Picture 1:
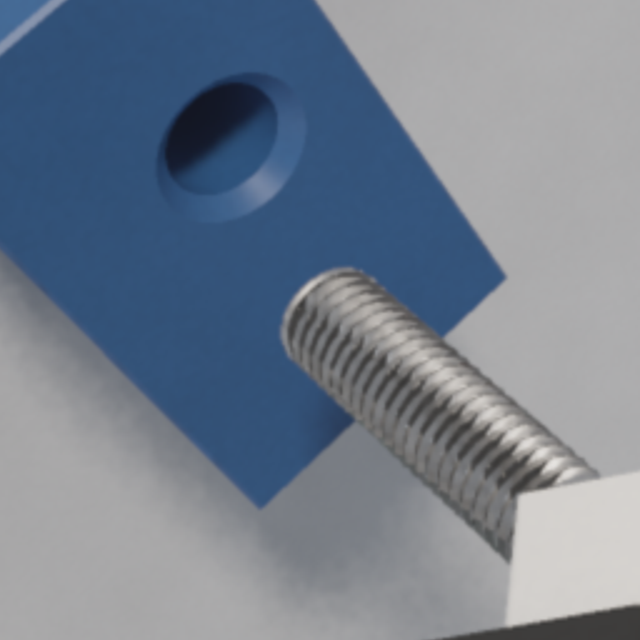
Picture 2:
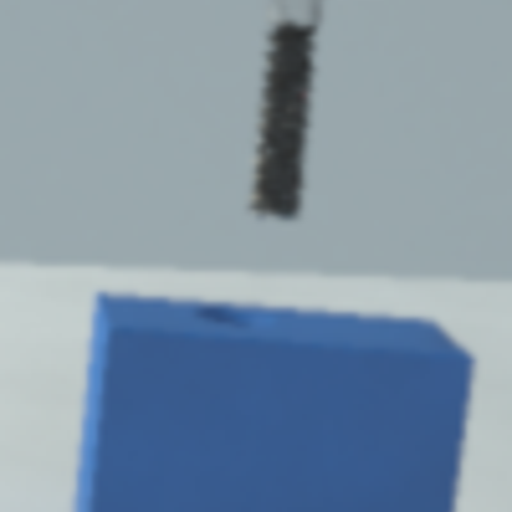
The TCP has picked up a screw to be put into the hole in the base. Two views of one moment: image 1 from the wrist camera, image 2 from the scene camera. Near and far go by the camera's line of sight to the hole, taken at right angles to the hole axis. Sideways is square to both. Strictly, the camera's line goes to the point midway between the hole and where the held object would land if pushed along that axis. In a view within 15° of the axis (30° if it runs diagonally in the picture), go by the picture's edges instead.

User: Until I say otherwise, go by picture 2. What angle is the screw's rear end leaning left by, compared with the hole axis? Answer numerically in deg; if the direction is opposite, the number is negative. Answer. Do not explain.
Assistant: 1
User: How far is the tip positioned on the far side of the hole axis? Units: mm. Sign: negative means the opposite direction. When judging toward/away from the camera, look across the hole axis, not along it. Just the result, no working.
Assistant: -3.2
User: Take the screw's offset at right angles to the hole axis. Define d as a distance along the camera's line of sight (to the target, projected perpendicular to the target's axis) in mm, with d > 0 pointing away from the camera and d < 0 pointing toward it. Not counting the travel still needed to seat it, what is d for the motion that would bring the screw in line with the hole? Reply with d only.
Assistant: 3.2
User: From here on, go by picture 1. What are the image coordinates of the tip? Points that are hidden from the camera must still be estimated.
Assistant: (327, 314)
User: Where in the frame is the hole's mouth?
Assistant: (232, 148)
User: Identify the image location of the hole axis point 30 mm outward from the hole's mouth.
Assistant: (461, 354)
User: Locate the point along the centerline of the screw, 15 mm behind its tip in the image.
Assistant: (449, 424)
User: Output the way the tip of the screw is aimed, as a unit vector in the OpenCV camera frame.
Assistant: [-0.64, -0.43, 0.64]
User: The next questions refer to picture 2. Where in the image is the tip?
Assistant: (274, 215)
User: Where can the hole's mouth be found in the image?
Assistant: (235, 316)
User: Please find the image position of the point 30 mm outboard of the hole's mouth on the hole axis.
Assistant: (257, 112)
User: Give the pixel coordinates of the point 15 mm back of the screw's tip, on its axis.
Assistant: (284, 111)
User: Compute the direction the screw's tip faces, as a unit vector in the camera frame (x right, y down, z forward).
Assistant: [-0.07, 0.98, 0.21]
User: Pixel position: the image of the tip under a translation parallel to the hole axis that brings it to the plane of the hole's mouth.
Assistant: (261, 323)
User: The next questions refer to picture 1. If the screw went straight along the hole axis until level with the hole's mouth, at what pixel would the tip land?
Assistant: (216, 209)
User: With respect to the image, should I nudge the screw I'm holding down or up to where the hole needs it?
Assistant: up
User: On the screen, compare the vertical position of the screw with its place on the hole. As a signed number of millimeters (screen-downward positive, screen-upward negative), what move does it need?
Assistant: -4.1 mm
